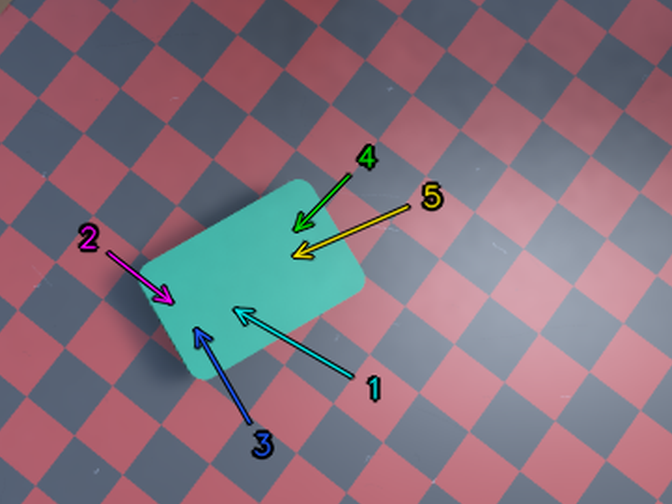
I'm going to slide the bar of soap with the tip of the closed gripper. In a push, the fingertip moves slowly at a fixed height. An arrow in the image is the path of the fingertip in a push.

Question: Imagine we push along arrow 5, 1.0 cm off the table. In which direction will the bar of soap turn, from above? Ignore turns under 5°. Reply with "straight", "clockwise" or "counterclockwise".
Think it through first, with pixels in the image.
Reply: The push goes from (407, 206) to (295, 256).
In the image, it goes mostly left.
The center of mass is at (248, 279).
The push's line passes through the center of mass.
Pushing left, through the center of mass, slides it with almost no turn.
Answer: straight
